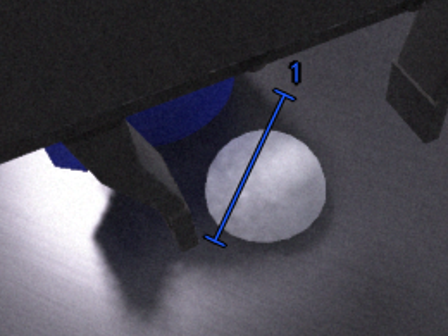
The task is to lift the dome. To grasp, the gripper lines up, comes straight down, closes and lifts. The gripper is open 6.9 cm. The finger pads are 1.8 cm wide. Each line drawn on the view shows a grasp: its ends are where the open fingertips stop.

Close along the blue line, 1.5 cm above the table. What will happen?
It slips out of the fingers as they lift.
